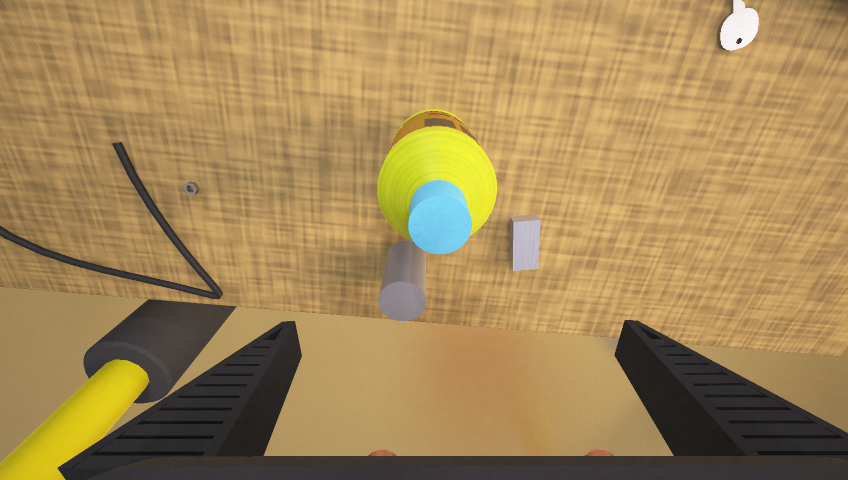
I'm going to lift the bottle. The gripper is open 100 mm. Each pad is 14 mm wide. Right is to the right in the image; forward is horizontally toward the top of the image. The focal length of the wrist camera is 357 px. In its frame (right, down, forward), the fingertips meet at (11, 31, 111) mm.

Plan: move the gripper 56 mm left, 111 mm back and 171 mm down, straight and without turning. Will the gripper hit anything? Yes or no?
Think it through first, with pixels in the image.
Path of the gripper's tip: (458, 338) to (373, 304)
Height above the table: 213 mm to 42 mm
Nothing is in the way.
Answer: No

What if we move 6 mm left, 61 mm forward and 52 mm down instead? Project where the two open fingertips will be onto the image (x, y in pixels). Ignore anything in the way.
(303, 112) and (574, 111)

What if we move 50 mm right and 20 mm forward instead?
(462, 286) and (811, 284)
